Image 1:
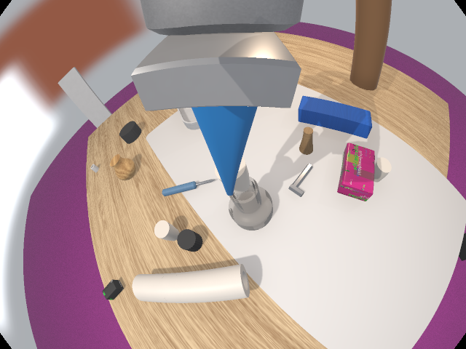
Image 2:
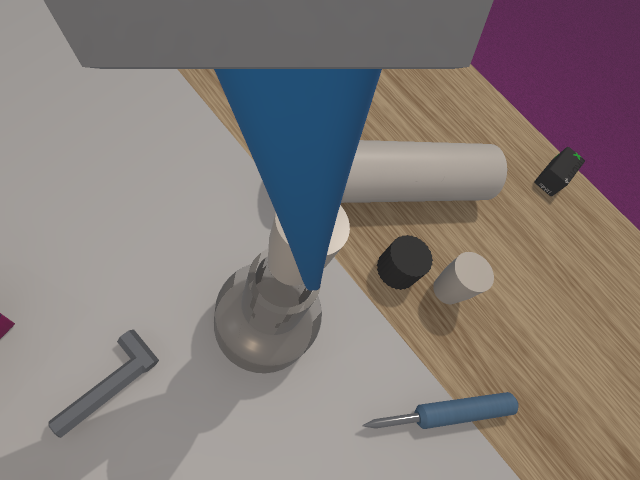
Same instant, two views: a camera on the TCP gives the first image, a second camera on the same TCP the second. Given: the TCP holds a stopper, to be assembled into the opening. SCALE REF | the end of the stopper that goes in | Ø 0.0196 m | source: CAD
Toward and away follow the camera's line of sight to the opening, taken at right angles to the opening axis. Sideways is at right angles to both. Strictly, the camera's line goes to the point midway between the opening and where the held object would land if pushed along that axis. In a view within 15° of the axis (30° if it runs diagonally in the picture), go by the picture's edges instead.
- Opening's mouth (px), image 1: [242, 189]
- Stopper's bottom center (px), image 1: [239, 184]
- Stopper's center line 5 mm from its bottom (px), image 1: [238, 181]
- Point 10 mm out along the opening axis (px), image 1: [240, 183]
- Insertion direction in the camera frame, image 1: [0.25, 0.51, 0.82]
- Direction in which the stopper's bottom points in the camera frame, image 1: [0.28, 0.47, 0.84]
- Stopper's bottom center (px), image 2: [292, 262]
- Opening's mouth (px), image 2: [285, 278]
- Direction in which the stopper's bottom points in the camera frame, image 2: [-0.28, 0.47, 0.84]
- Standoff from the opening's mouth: 11 mm
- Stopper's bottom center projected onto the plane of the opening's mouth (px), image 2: [286, 275]
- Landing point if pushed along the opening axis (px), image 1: [242, 190]
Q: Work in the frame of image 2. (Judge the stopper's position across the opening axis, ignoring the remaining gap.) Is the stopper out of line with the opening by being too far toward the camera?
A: No
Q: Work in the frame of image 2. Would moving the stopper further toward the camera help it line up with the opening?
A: Yes
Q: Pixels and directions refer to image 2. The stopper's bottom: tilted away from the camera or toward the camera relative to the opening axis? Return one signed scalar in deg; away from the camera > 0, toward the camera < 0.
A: -3
